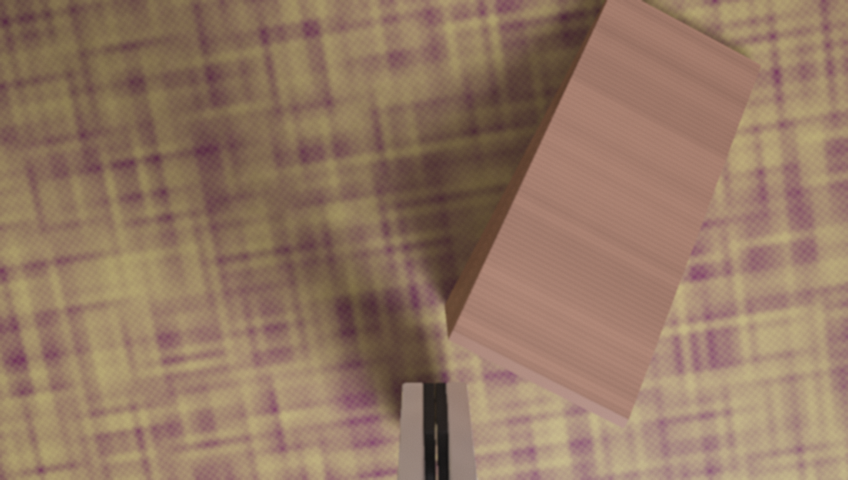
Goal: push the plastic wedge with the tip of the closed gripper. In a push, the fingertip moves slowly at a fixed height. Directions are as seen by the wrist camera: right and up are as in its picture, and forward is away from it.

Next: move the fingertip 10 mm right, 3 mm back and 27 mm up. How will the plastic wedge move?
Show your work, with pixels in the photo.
The push goes from (435, 416) to (478, 299).
In the photo, it goes mostly up.
The center of mass is at (584, 235). Projected to the push's height, it's at (580, 234).
The push's line passes left of the center of mass.
Pushing up, left of the center of mass, turns it clockwise.
Answer: It slides, and turns clockwise by about 10° (seen from above).
